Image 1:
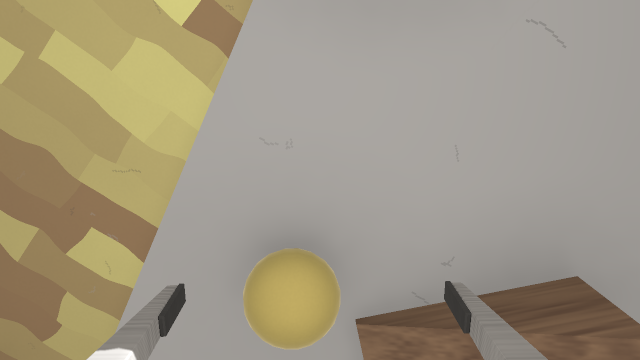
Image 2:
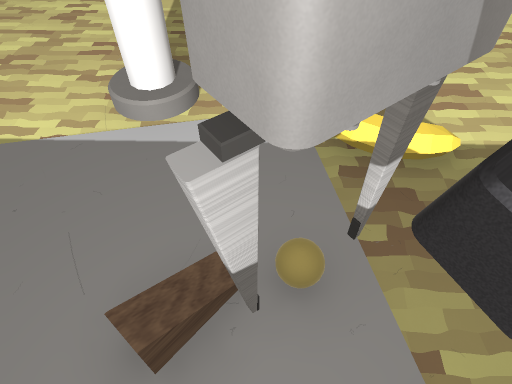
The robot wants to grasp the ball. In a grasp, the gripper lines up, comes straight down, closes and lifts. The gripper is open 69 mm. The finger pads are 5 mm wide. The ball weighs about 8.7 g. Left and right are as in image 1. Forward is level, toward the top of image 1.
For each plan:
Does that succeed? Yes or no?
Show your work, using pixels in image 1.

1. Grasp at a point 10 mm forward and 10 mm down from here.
Open fingertips: [192, 242] and [434, 240]
Their height above the table: 22 mm
Way in: clear.
Between the pads: nothing. They close 5 mm to the side of it.
Answer: No
